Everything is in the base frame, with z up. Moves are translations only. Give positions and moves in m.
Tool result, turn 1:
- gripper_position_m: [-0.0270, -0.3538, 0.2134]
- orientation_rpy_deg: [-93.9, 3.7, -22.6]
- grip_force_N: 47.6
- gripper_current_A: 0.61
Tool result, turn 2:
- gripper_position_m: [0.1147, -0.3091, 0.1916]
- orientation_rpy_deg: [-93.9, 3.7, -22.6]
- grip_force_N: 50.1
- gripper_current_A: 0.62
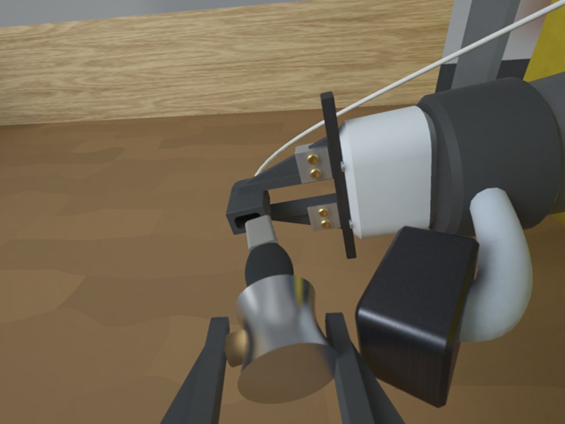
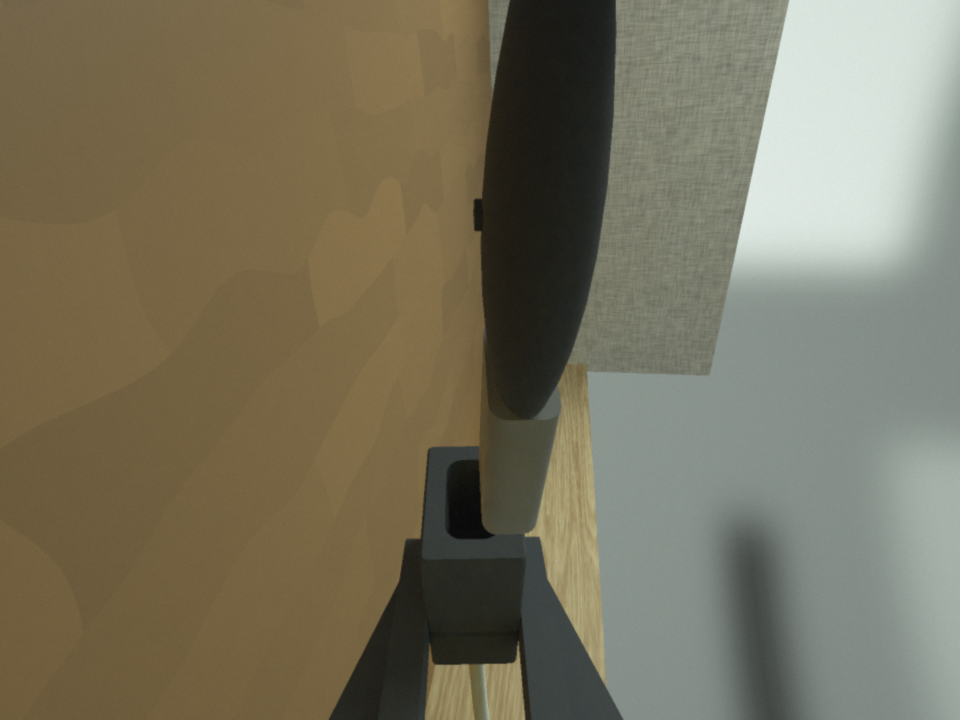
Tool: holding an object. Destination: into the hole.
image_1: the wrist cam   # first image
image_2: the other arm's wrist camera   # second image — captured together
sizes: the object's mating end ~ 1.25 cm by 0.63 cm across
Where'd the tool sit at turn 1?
[-0.0270, -0.3538, 0.2134]
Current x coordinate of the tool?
0.1147
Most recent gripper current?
0.62 A
